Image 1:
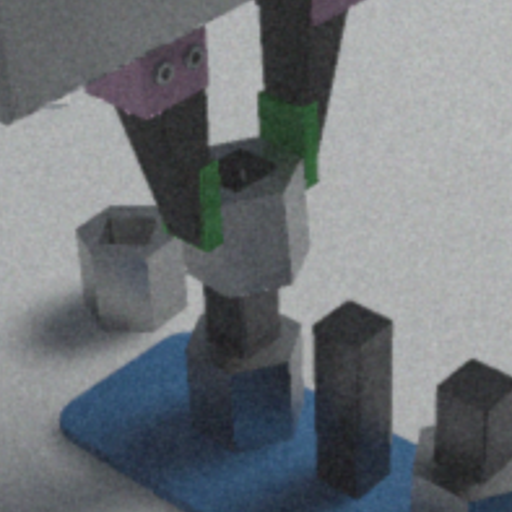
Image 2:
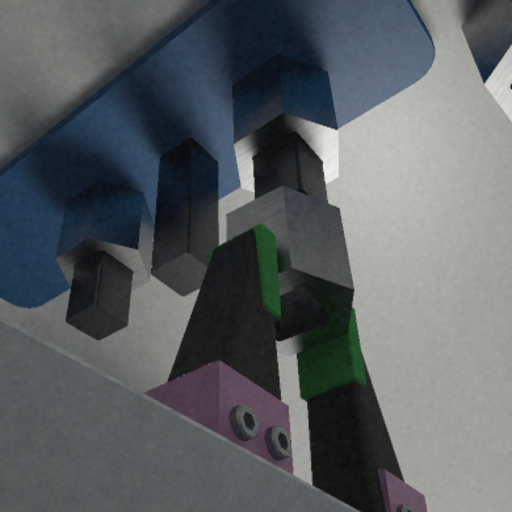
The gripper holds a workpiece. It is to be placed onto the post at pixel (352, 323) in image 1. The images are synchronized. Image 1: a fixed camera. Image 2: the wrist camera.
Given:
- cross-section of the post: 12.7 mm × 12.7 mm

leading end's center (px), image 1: (248, 261)
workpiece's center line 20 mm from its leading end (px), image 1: (239, 184)
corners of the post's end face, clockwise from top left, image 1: (310, 326), (348, 298), (395, 320), (357, 349)
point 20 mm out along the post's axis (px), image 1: (352, 244)
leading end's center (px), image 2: (282, 233)
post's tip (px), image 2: (185, 275)
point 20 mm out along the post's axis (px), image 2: (182, 341)
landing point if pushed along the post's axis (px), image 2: (281, 222)
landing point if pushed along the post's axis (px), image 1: (249, 274)
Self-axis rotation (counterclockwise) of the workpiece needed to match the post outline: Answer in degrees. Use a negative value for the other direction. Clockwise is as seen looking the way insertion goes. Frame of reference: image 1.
5
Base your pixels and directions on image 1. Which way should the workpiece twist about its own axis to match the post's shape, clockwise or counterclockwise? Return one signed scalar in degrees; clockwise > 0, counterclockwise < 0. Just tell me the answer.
-5
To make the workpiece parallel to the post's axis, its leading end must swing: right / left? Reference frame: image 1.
left
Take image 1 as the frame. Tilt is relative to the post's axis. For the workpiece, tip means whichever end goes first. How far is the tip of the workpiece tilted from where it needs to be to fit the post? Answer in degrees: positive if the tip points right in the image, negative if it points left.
+3°
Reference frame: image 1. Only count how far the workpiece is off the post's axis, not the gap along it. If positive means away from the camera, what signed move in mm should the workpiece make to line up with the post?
-19.5 mm
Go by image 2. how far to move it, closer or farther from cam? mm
farther, 18.0 mm
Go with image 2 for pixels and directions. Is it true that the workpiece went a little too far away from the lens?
No
